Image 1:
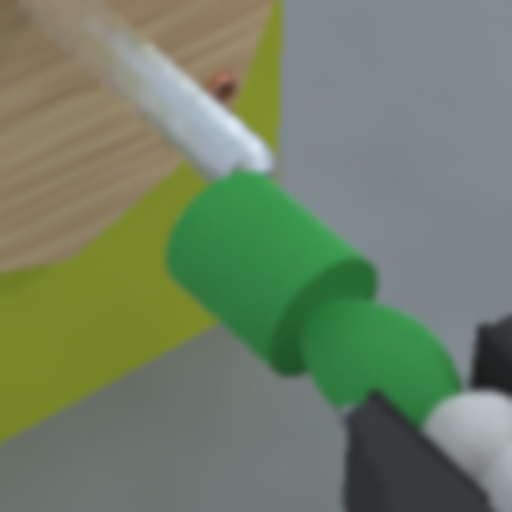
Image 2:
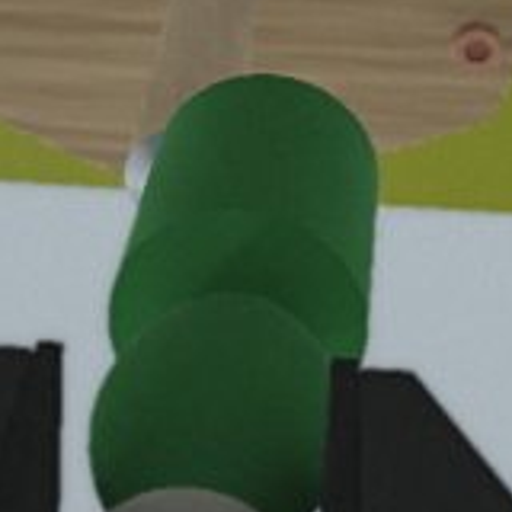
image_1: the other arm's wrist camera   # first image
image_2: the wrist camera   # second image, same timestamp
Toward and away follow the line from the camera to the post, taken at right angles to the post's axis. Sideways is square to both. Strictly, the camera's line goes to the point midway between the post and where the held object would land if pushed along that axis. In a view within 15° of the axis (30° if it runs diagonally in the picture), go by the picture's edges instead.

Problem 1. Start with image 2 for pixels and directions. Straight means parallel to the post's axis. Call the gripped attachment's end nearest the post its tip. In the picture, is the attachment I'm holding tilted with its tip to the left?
No
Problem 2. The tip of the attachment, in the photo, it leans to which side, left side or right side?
right
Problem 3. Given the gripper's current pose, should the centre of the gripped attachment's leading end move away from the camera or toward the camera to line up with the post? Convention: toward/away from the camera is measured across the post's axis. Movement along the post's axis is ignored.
Away
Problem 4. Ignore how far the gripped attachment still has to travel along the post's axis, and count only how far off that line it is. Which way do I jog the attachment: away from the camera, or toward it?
away
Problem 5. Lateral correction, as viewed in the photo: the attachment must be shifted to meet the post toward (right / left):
Left
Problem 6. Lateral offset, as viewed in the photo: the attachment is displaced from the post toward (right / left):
Right
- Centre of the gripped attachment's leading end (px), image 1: [218, 227]
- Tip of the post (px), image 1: [259, 185]
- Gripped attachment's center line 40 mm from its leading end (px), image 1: [451, 428]
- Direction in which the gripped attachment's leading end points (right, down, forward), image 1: [-0.67, -0.53, 0.53]
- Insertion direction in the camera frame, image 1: [-0.63, -0.55, 0.55]
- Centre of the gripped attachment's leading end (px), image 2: [266, 174]
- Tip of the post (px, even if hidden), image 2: [176, 190]
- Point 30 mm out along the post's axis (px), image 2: [121, 457]
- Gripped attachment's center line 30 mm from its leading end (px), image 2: [215, 439]
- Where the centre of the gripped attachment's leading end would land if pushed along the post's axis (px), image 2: [267, 168]
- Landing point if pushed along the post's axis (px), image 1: [214, 223]
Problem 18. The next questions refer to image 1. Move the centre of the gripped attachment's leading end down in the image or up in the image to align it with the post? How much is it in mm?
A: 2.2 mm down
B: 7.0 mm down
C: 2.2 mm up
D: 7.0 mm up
D
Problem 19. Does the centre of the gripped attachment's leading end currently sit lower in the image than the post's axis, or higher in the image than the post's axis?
Lower
